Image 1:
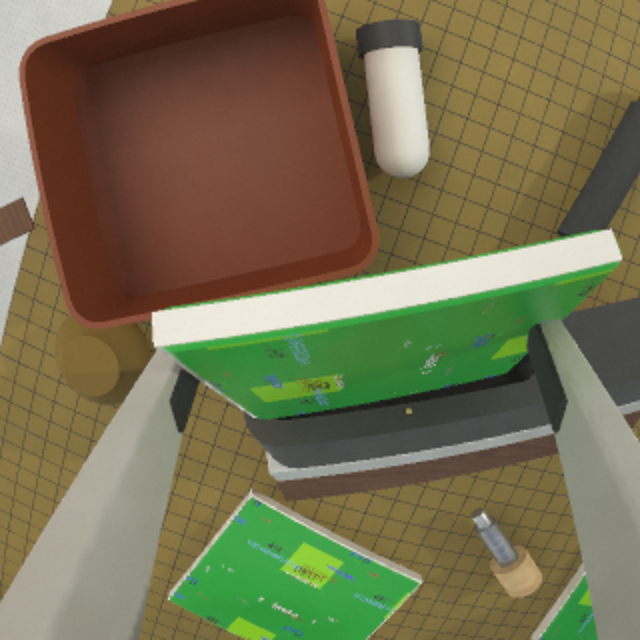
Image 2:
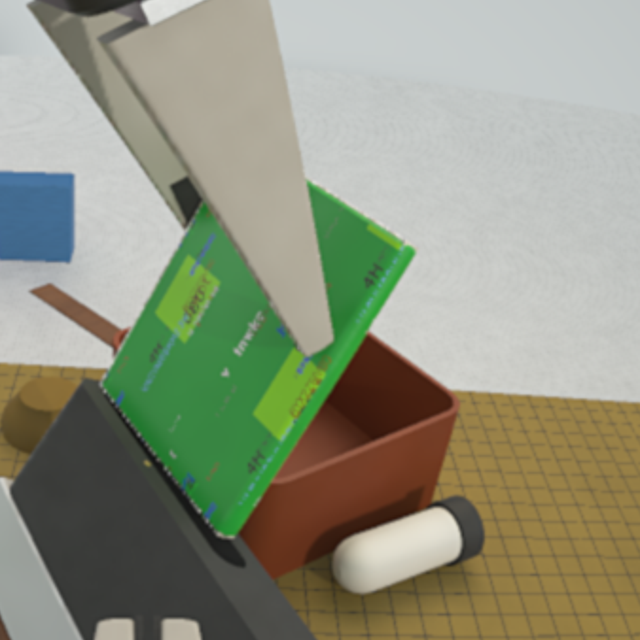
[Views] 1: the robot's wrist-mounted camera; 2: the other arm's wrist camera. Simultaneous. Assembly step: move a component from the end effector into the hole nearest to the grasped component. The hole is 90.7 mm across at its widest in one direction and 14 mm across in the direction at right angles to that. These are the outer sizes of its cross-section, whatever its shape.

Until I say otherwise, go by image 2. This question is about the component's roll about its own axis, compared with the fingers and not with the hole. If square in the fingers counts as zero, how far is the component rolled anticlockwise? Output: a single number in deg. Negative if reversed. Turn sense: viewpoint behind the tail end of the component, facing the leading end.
11

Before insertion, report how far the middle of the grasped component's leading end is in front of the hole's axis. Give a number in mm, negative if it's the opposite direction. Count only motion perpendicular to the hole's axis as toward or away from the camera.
-4.3

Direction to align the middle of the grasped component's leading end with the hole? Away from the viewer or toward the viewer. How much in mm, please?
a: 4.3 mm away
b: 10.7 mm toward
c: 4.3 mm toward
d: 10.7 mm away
c

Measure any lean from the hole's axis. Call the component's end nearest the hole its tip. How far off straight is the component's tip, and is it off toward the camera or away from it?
3°, away from the camera

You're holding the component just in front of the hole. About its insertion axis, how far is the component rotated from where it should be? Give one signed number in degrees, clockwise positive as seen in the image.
-2°

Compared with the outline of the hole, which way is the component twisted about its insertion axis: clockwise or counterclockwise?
It's twisted counterclockwise.
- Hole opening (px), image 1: x=403, y=383
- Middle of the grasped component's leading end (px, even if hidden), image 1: x=383, y=387
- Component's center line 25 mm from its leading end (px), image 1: x=385, y=373
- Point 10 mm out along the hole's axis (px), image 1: x=405, y=374
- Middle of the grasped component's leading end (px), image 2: x=160, y=455
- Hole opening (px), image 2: x=169, y=472
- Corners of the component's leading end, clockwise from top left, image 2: x=100, y=386, x=114, y=389, x=233, y=537, x=218, y=535
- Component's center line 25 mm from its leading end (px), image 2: x=199, y=391
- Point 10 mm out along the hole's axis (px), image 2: x=187, y=447
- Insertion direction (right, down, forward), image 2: [-0.56, 0.78, 0.27]
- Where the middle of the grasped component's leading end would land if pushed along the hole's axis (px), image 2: x=158, y=458
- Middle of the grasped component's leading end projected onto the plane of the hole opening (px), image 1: x=383, y=389
